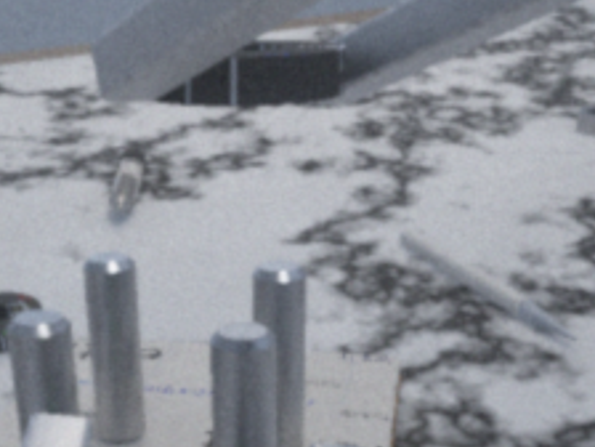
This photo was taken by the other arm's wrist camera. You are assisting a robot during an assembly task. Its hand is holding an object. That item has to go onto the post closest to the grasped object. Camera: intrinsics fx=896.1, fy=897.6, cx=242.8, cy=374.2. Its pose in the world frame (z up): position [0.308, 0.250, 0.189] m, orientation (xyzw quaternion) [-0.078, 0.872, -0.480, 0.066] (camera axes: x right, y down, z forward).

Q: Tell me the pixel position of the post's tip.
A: (242, 330)
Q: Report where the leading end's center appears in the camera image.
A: (241, 93)
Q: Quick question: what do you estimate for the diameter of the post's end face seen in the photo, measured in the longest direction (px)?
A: 48
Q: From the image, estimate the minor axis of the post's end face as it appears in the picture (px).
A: 18
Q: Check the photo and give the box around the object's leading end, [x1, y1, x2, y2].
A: [138, 81, 343, 107]
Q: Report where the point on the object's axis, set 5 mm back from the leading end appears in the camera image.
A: (240, 61)
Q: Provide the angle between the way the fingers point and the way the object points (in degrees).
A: 67.0
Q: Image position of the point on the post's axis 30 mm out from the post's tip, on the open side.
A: (240, 171)
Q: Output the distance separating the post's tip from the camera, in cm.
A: 17.0 cm
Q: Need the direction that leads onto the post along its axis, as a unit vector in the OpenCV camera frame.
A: [0.01, 0.91, 0.41]
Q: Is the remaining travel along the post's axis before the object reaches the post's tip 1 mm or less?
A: no
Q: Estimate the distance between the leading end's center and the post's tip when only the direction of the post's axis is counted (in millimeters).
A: 43.6
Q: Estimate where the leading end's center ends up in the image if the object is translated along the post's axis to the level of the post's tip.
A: (244, 337)
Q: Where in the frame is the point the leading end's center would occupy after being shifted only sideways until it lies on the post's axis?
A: (239, 90)
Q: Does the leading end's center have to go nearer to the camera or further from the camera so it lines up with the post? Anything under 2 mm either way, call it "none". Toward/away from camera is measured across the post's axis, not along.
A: further
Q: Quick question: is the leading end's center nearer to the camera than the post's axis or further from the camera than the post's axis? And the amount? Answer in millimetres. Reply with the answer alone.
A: 3.3 mm nearer
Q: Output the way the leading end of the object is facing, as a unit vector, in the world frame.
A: [0.00, 0.14, -0.99]
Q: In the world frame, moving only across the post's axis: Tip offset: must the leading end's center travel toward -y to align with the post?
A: yes
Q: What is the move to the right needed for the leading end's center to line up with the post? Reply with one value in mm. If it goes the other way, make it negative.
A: -0.2
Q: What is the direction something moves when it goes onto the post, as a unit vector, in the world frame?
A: [0.00, 0.14, -0.99]
